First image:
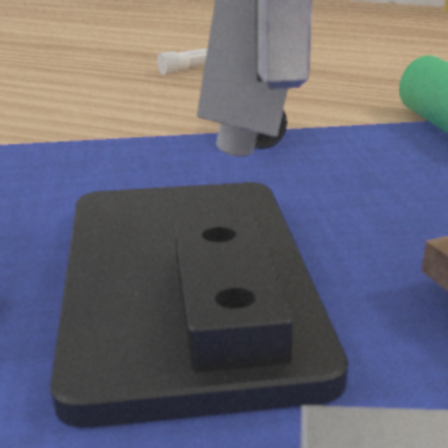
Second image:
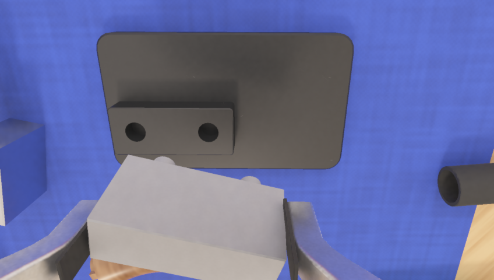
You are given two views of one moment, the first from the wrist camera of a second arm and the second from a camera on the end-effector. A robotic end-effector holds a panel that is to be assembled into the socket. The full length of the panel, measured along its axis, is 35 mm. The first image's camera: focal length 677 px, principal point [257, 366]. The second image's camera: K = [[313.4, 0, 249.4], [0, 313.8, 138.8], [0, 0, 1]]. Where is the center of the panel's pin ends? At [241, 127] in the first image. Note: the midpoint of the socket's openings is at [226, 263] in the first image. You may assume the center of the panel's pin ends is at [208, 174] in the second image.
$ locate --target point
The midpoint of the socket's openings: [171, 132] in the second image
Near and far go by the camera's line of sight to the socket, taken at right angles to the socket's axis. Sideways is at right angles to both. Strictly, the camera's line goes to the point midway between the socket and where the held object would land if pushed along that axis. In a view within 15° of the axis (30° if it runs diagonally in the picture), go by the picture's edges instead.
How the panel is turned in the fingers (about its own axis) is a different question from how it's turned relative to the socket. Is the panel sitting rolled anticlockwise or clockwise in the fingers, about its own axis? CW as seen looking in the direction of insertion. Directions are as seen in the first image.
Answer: clockwise

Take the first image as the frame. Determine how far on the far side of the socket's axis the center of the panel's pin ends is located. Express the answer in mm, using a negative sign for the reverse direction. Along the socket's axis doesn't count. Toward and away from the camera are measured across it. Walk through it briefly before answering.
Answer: The first image: leading end at [241, 127], socket at [226, 263]
The second image: leading end at [208, 174], socket at [171, 132]
Let g be the gap along the axis, d the offset away from the first image's camera, and s the offset to the right in the first image
s ≈ 4.3 mm
In the first image it looks 31.1 mm out along the axis: 0.88 g + 0.47 d - 0.01 s = 31.1
In the second image it looks 18.8 mm across the axis (right is positive): 0.87 d + 0.49 s = 18.8
Solving: g = 25.1 mm, d = 19.2 mm
So: +19.2

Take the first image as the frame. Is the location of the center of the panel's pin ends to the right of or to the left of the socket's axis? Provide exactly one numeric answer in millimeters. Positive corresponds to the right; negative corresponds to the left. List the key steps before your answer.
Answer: Leading end at [241, 127], socket at [226, 263]
Gap along the axis ≈ 25.1 mm
Pushed straight in, it lands at [243, 227]
Its miss has a component of 17.6 px to the right
Scale that way ≈ 4.12 px/mm
Offset = 17.6 / 4.12 = 4.3 mm
So: +4.3

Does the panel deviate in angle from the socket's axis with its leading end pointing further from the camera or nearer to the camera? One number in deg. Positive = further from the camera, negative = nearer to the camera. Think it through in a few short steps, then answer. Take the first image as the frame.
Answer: If it were straight, the panel would be seen about 73° from end-on
It's seen about 72° from end-on
Its tail end leans 73 - 72 = 1° nearer to the camera, so its leading end points further from the camera
So: +1

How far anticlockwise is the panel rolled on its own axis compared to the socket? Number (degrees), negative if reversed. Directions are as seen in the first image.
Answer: -14

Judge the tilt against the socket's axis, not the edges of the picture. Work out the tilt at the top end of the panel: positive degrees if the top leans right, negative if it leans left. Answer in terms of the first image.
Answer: +12°

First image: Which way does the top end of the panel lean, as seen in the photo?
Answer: Right
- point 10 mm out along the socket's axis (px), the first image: [225, 223]
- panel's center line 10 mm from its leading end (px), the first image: [250, 83]
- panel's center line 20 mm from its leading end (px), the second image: [196, 216]
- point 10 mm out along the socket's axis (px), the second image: [165, 141]
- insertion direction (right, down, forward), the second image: [0.01, -0.37, 0.93]
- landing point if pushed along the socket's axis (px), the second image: [215, 146]
